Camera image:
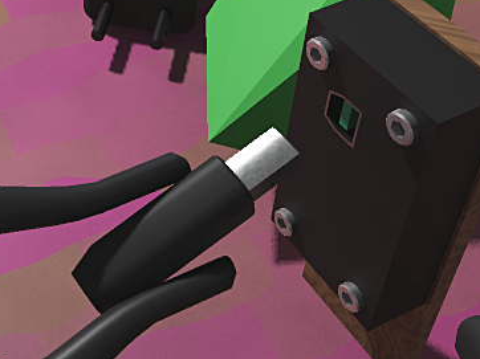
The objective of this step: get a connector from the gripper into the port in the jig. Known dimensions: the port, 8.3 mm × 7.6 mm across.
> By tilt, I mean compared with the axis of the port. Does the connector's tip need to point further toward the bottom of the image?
Yes
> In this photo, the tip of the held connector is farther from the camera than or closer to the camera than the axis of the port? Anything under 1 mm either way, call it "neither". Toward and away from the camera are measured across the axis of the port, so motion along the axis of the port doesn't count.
farther
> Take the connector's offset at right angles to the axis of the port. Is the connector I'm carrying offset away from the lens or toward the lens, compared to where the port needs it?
It's offset away from the lens.
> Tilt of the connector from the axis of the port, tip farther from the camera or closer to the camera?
closer
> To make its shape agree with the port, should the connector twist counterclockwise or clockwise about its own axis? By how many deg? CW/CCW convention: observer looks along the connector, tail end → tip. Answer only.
counterclockwise, 13°
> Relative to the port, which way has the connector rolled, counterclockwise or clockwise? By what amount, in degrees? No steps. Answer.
clockwise, 13°
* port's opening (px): (342, 116)
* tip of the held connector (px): (286, 146)
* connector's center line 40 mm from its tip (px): (116, 271)
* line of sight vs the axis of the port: 57°
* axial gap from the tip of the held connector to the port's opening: 10 mm
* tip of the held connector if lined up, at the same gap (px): (297, 134)
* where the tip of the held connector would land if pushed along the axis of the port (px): (330, 128)
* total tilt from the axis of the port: 21°
